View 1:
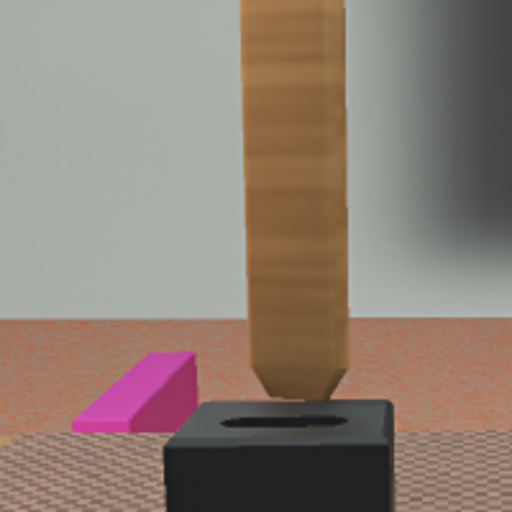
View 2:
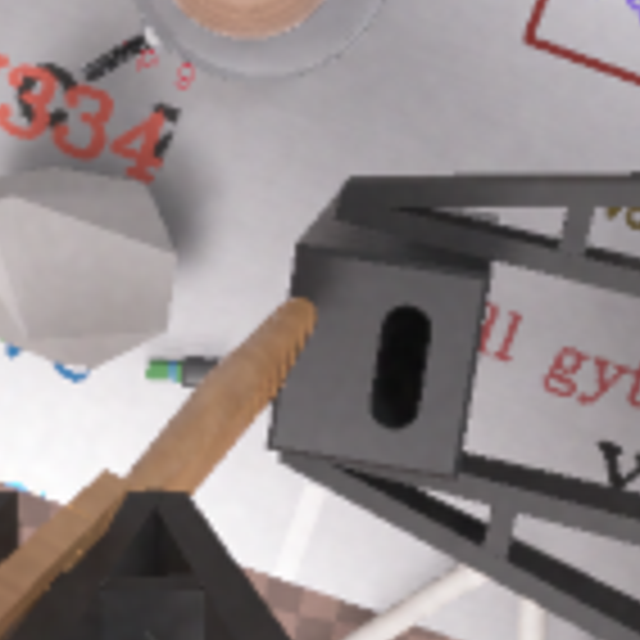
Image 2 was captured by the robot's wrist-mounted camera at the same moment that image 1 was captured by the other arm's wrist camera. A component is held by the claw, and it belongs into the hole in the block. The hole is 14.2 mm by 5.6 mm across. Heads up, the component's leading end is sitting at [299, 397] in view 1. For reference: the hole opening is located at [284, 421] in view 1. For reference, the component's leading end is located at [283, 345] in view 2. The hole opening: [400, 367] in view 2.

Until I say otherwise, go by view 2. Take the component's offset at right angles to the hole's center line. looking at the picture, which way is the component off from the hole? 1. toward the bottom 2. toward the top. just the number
2

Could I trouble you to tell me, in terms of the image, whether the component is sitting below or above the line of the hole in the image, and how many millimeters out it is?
Above, 2.4 mm

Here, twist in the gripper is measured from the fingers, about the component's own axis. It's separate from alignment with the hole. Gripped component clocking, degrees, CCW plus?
-29.8°

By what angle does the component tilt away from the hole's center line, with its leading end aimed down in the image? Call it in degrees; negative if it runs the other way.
0.9

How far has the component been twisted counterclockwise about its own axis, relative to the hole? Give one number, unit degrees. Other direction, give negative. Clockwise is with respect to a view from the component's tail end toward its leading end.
-20.5

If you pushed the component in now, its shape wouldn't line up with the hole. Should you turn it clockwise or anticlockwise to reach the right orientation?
Turn it anticlockwise.
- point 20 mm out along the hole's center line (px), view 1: [277, 242]
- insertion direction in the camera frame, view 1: [0.00, 0.98, 0.20]
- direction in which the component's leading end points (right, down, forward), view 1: [-0.01, 0.99, 0.16]
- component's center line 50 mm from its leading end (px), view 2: [201, 434]
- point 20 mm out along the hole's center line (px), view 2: [389, 403]
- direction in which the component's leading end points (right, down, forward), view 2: [0.10, -0.13, 0.99]
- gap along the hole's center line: 0.2 mm
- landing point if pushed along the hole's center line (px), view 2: [283, 345]
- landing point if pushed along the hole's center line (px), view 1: [299, 399]

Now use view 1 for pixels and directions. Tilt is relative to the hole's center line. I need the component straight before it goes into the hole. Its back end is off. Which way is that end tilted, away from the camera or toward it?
Away from the camera.

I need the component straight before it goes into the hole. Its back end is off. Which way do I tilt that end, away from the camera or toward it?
Toward the camera.
